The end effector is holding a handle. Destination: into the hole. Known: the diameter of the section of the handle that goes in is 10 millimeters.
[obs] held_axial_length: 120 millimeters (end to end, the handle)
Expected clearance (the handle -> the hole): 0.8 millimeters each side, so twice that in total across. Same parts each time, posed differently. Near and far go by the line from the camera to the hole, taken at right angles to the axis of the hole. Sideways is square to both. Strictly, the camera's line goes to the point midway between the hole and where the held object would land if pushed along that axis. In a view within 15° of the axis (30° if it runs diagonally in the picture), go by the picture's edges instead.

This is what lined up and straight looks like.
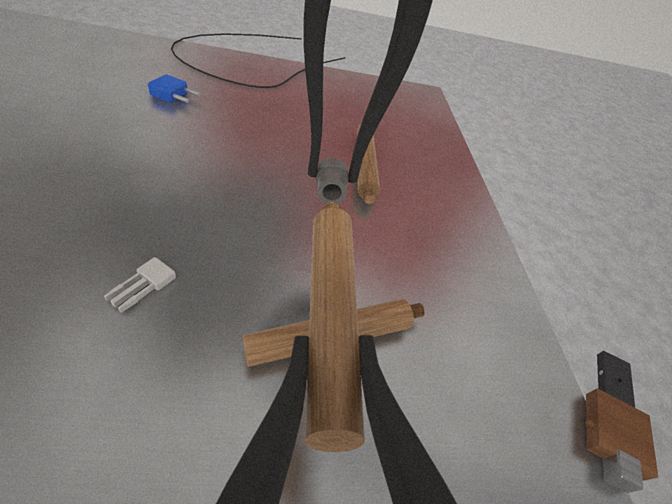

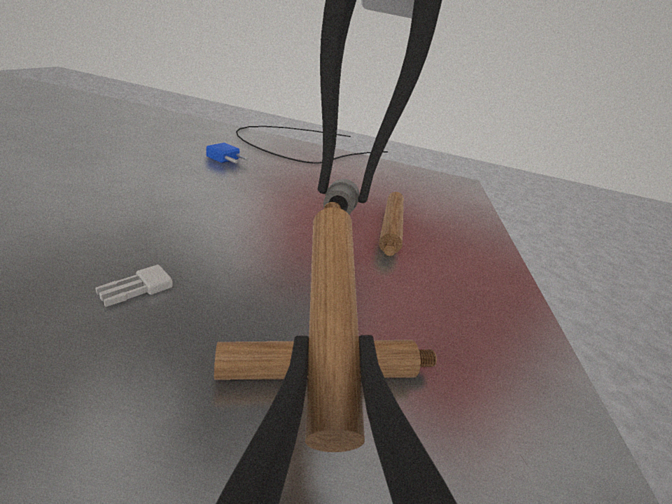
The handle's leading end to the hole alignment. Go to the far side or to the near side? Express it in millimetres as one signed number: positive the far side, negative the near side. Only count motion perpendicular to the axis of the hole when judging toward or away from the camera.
-1.0
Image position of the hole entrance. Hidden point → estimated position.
(338, 205)
